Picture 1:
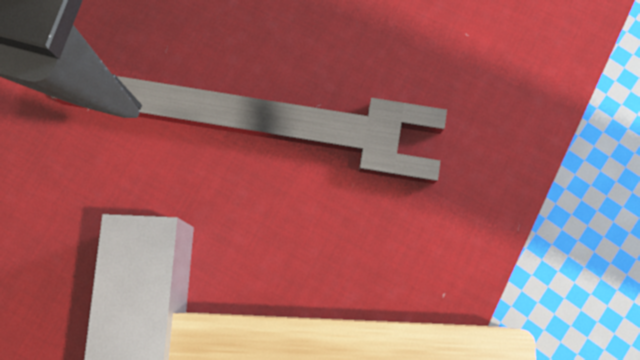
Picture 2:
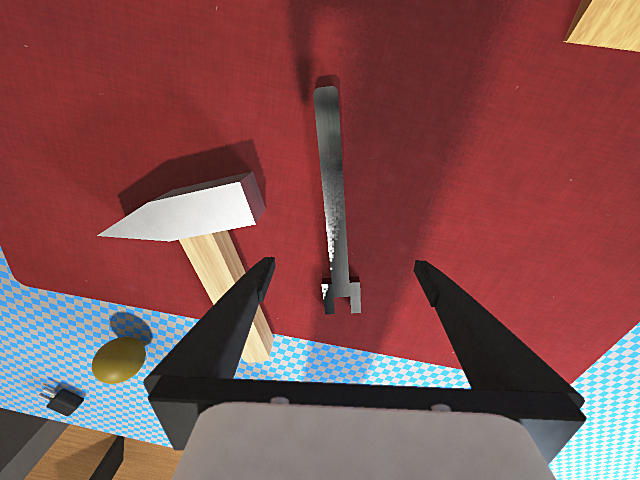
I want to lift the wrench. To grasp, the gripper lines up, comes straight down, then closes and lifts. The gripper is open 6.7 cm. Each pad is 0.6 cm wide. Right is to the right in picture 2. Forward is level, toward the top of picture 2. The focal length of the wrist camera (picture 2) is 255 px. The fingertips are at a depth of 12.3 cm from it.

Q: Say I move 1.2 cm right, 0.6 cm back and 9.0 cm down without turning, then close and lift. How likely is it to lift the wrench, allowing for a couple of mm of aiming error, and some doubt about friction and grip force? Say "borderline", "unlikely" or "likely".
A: likely
